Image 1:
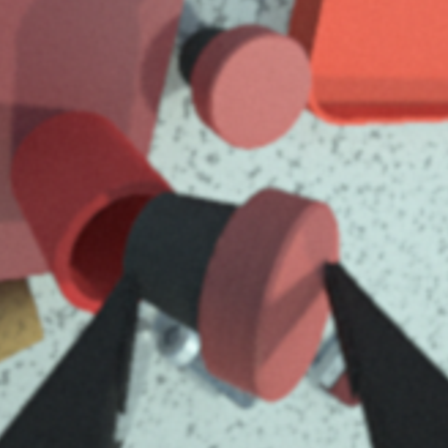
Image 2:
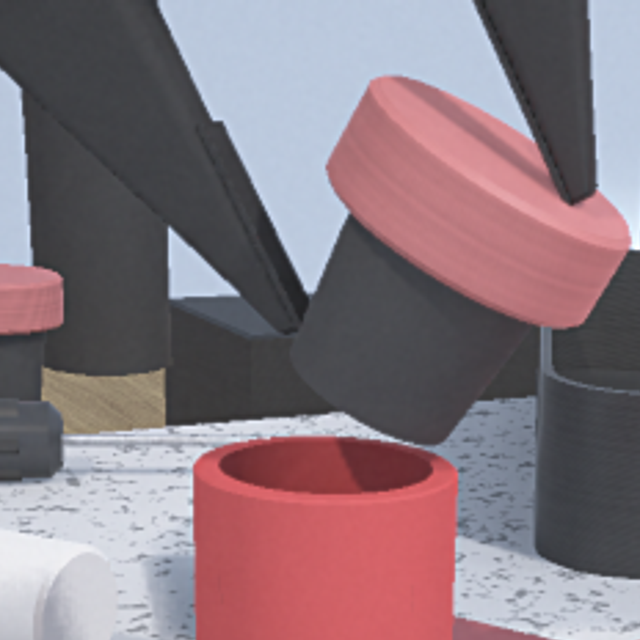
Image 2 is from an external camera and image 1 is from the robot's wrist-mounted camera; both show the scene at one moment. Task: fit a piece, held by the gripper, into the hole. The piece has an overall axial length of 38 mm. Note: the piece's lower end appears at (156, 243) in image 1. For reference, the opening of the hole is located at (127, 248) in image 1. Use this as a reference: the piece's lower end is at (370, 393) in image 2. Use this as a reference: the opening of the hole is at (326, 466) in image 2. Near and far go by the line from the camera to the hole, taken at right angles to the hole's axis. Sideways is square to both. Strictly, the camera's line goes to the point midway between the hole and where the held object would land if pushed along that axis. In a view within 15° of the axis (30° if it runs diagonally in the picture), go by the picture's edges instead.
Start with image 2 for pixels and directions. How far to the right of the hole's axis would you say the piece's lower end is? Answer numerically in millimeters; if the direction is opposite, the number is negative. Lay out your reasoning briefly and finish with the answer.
Leading end at (370, 393), hole at (326, 466)
Gap along the axis ≈ 9.4 mm
Pushed straight in, it lands at (369, 459)
Its miss has a component of 42.1 px right
Scale that way ≈ 7.42 px/mm
Offset = 42.1 / 7.42 = 5.7 mm
Answer: 5.7
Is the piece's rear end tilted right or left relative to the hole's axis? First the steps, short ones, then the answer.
Leading end at (370, 393)
30 mm back along its center line: (478, 206)
If it were straight, that would be at (373, 168)
The difference has a component of 104.9 px right
At about 7.72 px/mm, that's 104.9 / 7.72 = 13.6 mm
Its rear end leans asin(13.6 / 30) = 27° that way, so its leading end points left
Answer: Right
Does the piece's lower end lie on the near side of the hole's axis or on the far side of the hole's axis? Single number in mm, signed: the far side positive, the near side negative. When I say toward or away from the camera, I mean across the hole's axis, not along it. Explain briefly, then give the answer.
Image 2: leading end at (370, 393), hole at (326, 466)
Image 1: leading end at (156, 243), hole at (127, 248)
Let g be the gap along the axis, d the offset away from image 2's camera, and s the offset to the right in image 2
s ≈ 5.7 mm
In image 2 it looks 10.1 mm out along the axis: 0.97 g + 0.25 d = 10.1
In image 1 it looks 3.2 mm out along the axis: 0.64 g - 0.76 d + 0.07 s = 3.2
Solving: g = 9.3 mm, d = 4.2 mm
Answer: 4.2
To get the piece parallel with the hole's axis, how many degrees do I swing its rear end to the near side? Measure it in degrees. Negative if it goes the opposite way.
-10
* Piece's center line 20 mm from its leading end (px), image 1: (230, 271)
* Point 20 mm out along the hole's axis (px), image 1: (161, 298)
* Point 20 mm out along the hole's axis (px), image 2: (327, 319)
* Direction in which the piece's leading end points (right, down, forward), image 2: [-0.53, 0.76, 0.36]
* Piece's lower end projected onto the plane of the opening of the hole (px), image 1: (141, 222)
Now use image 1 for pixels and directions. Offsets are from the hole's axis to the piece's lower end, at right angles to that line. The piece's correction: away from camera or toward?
Away from the camera.
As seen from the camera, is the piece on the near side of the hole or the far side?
near
